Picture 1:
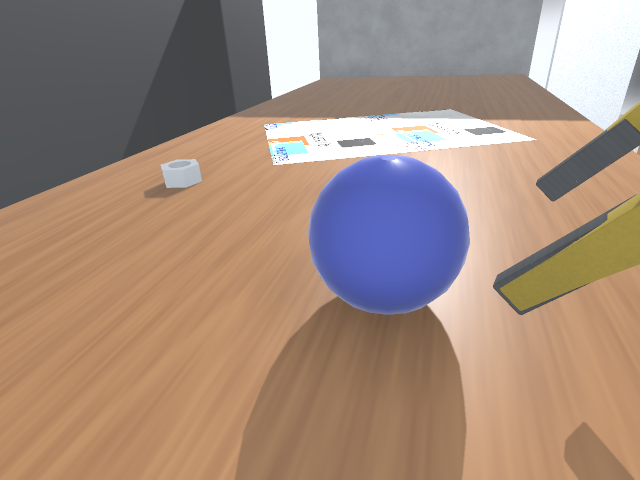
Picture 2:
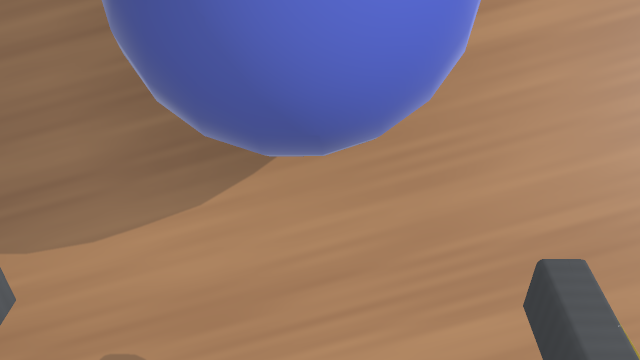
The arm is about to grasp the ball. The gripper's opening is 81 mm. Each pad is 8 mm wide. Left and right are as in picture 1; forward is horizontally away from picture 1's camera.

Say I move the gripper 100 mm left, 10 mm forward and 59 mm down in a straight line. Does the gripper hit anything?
Yes.
